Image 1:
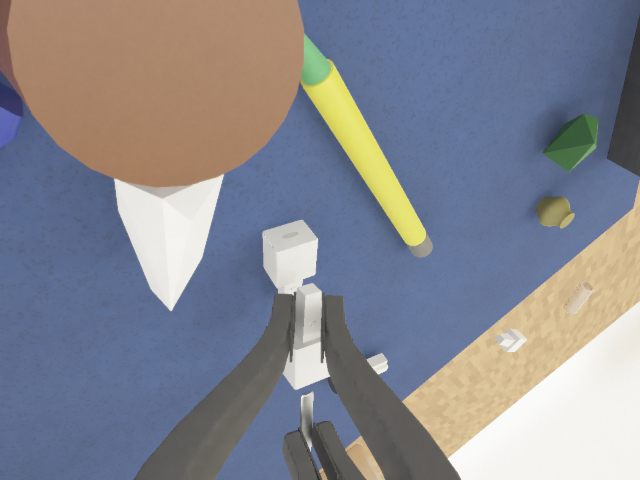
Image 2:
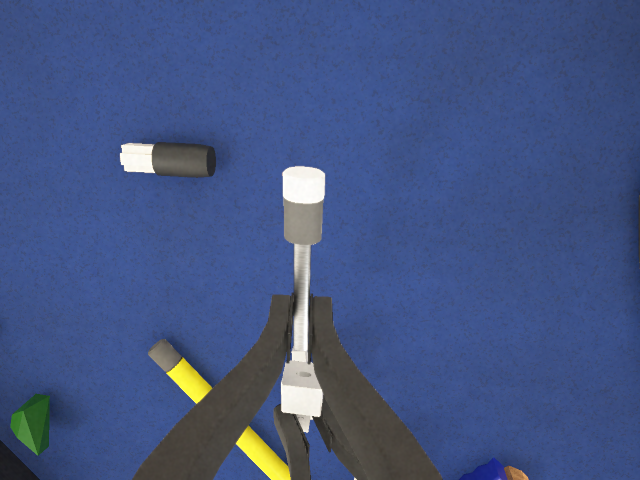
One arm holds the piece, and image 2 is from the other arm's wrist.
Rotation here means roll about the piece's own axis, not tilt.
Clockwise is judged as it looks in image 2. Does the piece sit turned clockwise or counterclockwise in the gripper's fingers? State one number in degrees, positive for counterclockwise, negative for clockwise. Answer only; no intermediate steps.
-31

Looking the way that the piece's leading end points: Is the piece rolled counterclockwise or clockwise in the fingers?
counterclockwise

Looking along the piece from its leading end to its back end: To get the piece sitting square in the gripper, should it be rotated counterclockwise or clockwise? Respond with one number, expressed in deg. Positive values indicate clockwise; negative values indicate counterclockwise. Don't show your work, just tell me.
-31

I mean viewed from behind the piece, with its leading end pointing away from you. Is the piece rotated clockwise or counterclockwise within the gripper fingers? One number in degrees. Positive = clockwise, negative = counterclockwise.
-31
